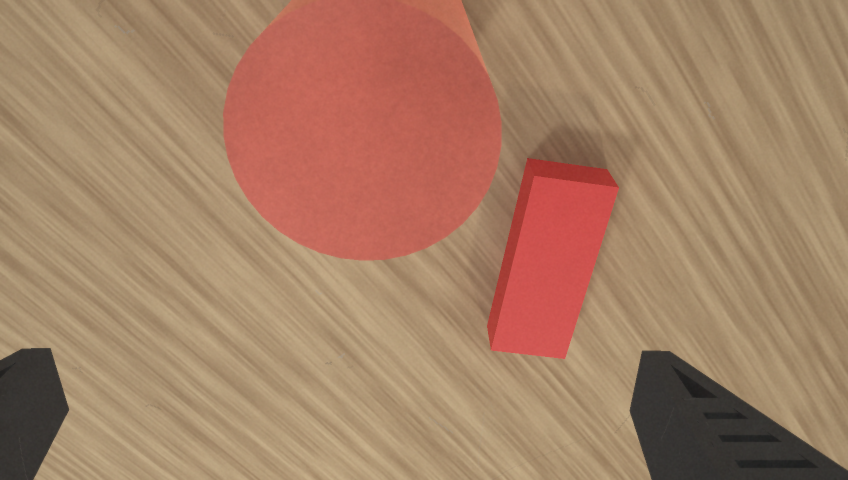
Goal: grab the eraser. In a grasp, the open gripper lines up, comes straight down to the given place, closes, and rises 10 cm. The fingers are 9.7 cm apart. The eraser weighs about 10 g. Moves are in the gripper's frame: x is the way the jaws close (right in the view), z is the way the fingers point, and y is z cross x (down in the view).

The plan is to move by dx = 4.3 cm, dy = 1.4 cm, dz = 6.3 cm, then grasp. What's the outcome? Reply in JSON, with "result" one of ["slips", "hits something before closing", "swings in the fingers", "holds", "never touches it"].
{"result": "holds"}

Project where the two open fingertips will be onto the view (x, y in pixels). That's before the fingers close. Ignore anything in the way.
[351, 262] and [720, 264]

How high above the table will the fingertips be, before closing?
0.8 cm

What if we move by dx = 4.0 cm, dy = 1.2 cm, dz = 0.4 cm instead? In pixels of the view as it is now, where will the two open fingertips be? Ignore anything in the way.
[307, 415] and [831, 416]

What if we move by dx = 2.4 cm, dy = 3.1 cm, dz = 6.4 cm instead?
[282, 315] and [638, 317]

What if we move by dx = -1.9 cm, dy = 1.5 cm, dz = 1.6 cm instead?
[14, 387] and [504, 388]

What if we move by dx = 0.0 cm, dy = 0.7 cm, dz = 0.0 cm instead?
[70, 412] and [628, 413]

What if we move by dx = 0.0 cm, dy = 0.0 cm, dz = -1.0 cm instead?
[30, 423] and [654, 423]

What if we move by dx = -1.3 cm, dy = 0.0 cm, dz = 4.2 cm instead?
[84, 254] and [522, 257]
